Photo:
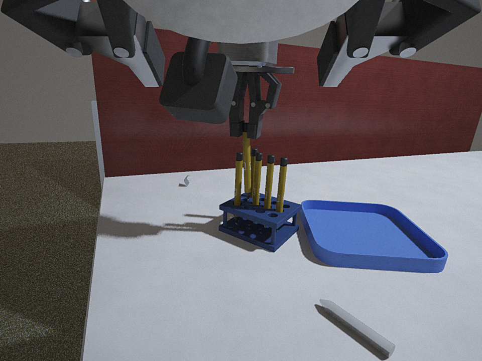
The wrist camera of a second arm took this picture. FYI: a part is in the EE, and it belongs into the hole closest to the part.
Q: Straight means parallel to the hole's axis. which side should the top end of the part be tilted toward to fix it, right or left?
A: right
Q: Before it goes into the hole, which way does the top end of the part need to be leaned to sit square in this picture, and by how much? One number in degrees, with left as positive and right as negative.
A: -5°
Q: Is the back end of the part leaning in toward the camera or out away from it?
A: toward
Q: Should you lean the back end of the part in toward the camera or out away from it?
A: away
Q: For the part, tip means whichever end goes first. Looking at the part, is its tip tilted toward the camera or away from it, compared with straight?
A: away
